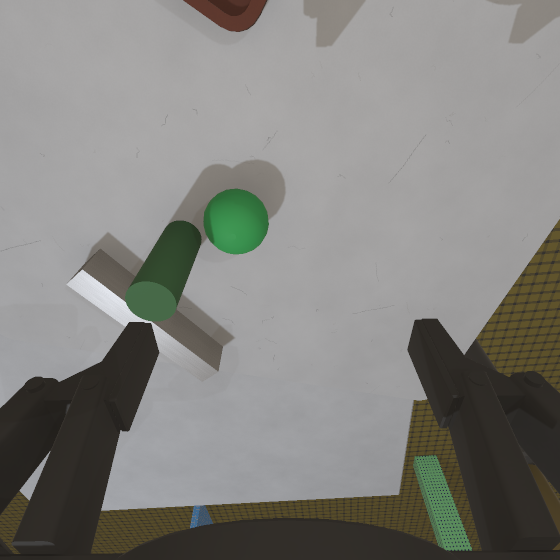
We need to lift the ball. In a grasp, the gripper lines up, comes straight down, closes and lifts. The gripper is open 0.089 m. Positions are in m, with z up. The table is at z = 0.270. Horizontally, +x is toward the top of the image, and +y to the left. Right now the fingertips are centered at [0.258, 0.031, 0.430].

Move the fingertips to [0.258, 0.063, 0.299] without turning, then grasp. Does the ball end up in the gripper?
No.
